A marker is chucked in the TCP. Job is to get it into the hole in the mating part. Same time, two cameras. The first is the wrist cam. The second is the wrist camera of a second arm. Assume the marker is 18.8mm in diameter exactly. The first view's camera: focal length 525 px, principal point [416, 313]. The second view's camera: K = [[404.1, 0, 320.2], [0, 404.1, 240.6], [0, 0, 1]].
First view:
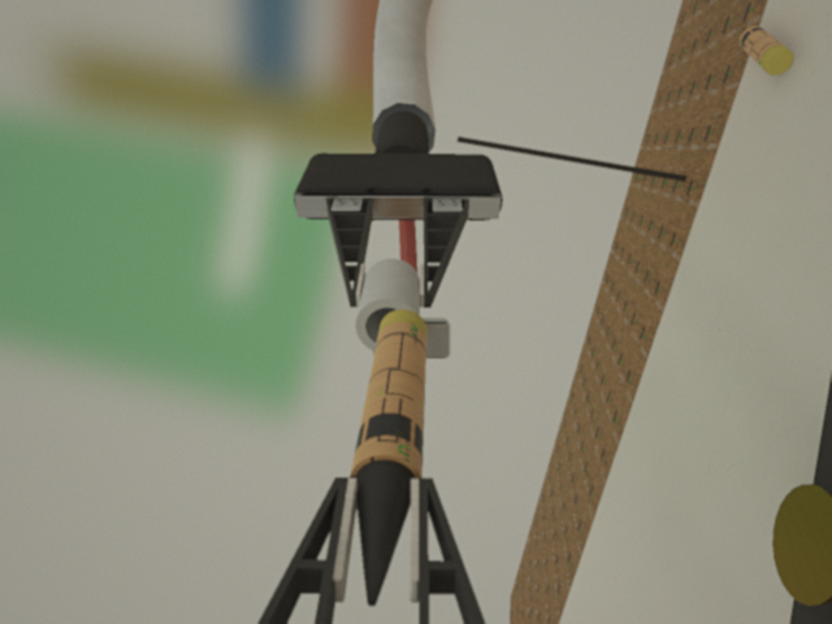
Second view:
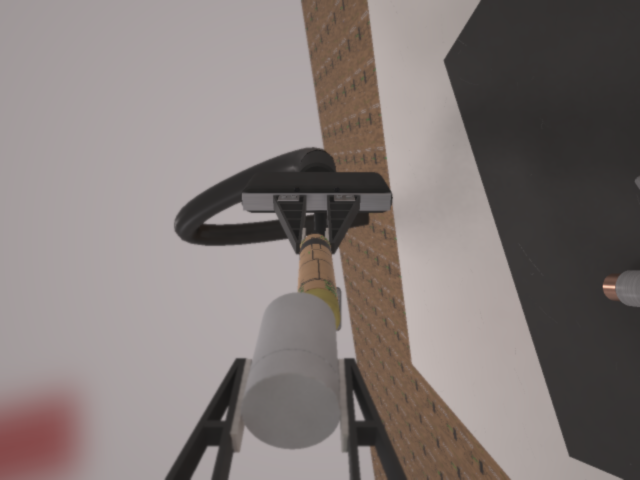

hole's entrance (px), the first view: [387, 327]
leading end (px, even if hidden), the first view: [403, 329]
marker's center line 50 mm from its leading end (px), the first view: [394, 404]
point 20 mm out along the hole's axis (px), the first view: [385, 352]
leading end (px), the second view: [318, 320]
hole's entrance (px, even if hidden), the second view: [298, 324]
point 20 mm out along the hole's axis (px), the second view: [301, 297]
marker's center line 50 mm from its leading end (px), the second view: [316, 271]
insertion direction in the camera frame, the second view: [0.00, 0.38, -0.93]
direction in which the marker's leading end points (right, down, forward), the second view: [0.03, 0.34, -0.94]
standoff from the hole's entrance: 14.5 mm
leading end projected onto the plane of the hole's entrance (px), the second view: [318, 341]
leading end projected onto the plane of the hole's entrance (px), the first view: [404, 311]

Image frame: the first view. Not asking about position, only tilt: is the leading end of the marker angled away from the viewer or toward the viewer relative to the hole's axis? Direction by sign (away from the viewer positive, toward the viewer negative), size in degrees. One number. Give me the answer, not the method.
2

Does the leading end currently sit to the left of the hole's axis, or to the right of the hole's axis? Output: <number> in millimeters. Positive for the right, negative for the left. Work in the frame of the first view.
6.5

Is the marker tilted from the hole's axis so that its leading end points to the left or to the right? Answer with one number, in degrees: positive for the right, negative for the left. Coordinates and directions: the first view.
2

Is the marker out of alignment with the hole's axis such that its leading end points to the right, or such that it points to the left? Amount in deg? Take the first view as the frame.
right, 2°

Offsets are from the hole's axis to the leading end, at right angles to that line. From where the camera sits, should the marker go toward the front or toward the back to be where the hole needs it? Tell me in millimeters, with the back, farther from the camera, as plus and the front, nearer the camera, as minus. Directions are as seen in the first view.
+8.2 mm

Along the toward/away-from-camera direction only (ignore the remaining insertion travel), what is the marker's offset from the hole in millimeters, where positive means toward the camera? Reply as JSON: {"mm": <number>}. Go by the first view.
{"mm": 8.2}
